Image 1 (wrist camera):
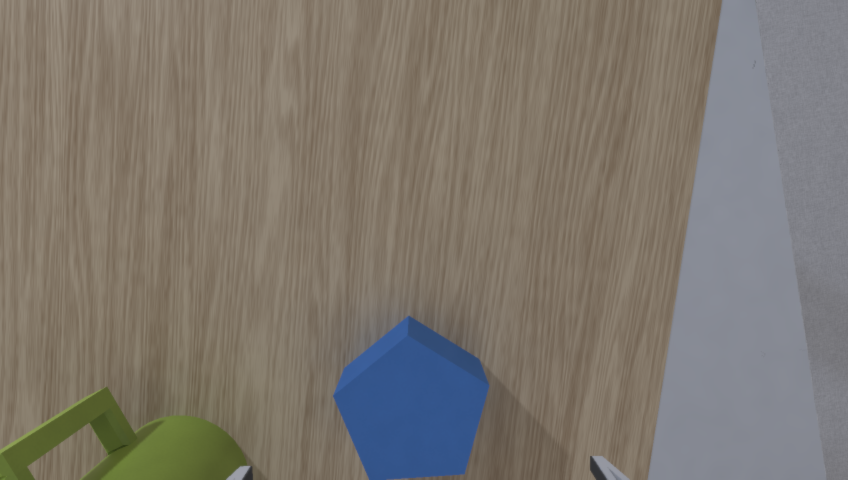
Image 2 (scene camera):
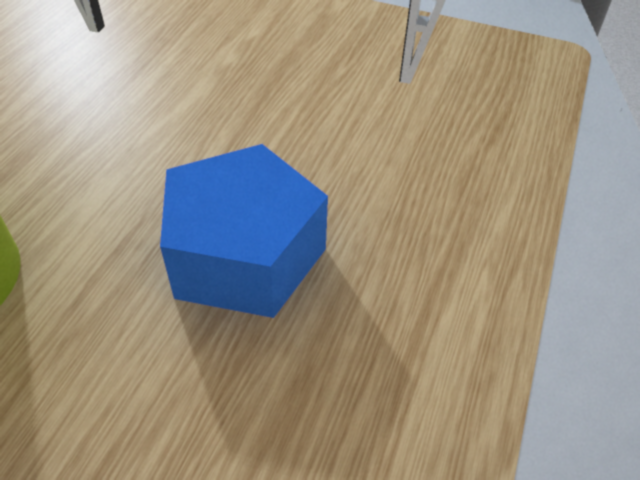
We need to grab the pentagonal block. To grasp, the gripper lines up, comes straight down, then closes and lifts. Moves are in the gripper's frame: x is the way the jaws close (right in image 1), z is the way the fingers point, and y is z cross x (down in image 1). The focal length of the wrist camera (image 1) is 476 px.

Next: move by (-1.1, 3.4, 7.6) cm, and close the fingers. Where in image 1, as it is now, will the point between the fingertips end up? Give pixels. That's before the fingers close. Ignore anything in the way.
(398, 442)

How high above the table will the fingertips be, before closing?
1.7 cm

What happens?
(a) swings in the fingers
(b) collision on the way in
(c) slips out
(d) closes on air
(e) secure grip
e
